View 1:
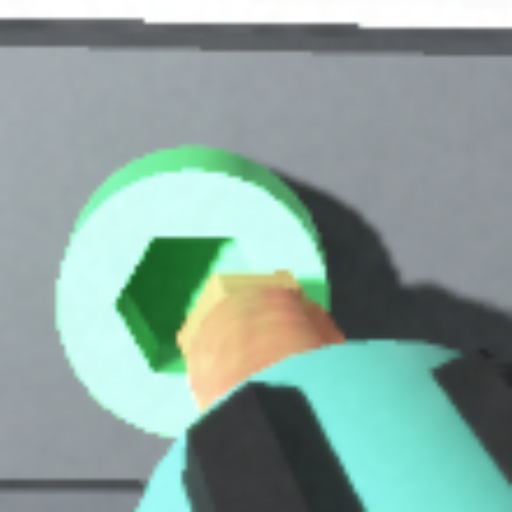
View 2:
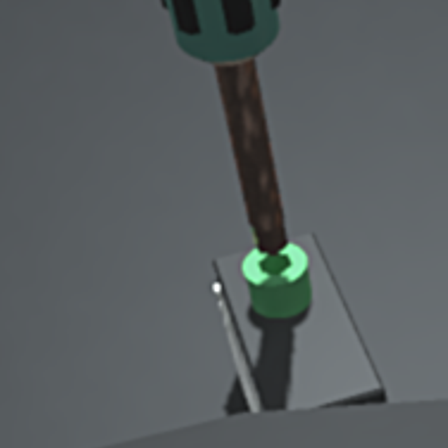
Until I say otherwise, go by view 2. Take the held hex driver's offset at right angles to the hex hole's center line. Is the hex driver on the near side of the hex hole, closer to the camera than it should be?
Yes

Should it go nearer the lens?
No

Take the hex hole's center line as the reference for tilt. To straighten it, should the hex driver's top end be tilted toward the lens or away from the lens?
Away from the lens, 4.8 degrees.

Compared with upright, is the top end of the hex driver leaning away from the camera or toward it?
toward

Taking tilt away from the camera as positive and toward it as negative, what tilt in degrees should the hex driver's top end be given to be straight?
+4.8°
